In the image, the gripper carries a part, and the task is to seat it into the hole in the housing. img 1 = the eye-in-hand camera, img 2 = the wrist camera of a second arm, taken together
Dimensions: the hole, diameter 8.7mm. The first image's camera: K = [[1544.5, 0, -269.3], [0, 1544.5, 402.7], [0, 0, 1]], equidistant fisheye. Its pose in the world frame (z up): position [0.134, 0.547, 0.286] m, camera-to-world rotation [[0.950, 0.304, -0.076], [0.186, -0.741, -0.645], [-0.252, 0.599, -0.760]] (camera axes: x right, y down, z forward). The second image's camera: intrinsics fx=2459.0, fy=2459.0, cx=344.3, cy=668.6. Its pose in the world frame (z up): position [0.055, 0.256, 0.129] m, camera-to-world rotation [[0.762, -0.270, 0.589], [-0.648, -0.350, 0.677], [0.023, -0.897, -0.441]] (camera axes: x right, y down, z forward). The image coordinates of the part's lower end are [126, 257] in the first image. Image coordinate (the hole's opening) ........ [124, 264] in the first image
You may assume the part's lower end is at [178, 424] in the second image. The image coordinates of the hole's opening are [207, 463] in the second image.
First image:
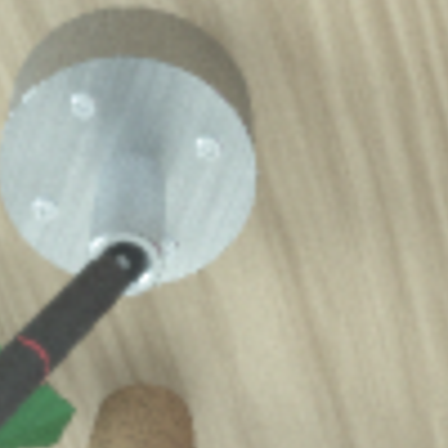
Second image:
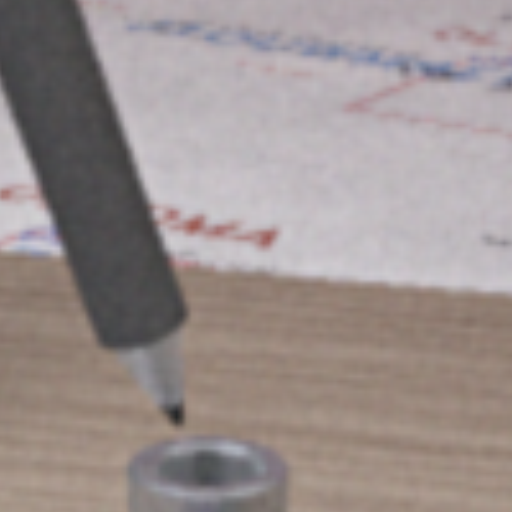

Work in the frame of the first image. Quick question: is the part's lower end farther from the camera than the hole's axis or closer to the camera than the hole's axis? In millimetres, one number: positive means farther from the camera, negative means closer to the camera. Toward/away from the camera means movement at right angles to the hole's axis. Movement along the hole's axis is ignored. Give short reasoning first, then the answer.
The first image: leading end at [126, 257], hole at [124, 264]
The second image: leading end at [178, 424], hole at [207, 463]
Let g be the gap along the axis, d the offset away from the first image's camera, and s the offset to the right in the first image
s ≈ 0.1 mm
In the first image it looks -1.2 mm out along the axis: 0.53 g + 0.85 d = -1.2
In the second image it looks 3.2 mm out along the axis: 0.93 g - 0.22 d + 0.29 s = 3.2
Solving: g = 2.7 mm, d = -3.1 mm
=> -3.1
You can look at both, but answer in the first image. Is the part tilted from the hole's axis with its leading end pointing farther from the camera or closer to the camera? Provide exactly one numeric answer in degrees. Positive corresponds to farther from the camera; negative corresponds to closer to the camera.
9
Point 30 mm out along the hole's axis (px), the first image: [116, 364]
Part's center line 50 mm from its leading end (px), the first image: [14, 374]
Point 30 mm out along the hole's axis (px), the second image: [207, 103]
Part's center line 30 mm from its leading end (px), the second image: [58, 96]
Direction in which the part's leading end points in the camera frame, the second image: [0.27, 0.78, 0.56]
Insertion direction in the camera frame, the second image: [-0.02, 0.90, 0.44]
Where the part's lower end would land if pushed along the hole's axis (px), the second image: [179, 454]
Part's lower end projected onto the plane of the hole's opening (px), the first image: [126, 249]
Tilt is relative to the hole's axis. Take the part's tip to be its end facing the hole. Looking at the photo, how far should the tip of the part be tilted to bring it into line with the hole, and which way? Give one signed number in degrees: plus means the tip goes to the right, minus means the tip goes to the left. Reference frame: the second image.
-17°
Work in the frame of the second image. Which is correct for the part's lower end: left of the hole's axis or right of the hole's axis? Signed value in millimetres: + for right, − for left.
-2.4
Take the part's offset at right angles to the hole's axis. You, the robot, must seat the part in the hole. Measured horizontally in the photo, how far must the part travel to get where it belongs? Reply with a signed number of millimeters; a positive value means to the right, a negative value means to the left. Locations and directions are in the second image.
+2.4 mm
